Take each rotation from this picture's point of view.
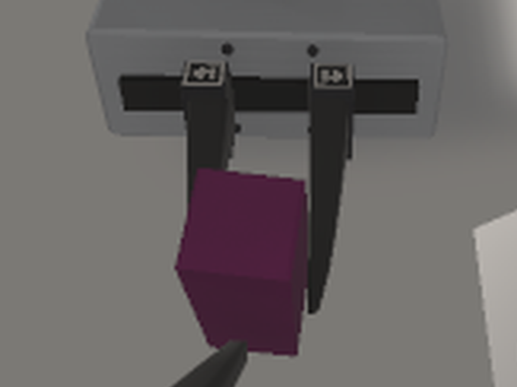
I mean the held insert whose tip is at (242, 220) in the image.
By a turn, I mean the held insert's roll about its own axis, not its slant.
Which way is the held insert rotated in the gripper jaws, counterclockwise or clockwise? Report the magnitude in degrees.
clockwise, 7 degrees

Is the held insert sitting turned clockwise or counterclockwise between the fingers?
clockwise
